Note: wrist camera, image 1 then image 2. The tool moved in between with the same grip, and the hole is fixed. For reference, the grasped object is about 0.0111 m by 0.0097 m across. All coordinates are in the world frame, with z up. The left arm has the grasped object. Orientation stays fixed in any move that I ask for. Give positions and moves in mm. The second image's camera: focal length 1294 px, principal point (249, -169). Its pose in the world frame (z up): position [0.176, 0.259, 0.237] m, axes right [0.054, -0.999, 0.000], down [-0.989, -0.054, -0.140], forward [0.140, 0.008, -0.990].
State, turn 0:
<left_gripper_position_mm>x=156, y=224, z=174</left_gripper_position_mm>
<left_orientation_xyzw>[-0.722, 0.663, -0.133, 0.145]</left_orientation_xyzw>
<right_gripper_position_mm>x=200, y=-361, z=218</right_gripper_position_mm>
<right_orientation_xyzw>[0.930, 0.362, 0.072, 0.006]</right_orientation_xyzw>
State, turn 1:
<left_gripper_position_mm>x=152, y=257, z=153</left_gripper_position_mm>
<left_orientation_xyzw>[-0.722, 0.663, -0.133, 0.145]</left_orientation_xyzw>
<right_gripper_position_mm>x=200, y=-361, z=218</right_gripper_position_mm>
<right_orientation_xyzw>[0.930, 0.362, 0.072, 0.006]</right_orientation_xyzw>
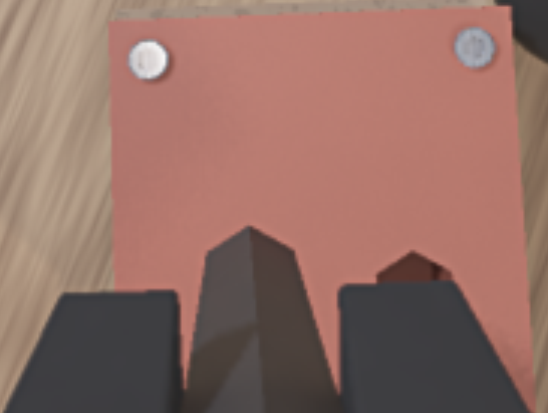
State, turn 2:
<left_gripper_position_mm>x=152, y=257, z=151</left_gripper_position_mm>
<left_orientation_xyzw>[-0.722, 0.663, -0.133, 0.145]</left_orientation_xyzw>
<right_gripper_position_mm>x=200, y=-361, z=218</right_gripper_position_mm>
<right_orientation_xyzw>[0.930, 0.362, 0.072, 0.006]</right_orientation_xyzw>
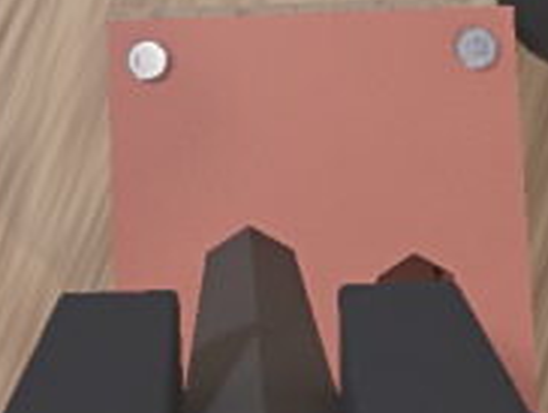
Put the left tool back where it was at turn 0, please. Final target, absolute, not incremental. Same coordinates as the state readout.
x=156, y=224, z=174

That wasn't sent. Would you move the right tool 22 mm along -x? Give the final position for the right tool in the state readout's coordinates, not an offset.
x=178, y=-361, z=218

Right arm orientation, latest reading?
[0.930, 0.362, 0.072, 0.006]
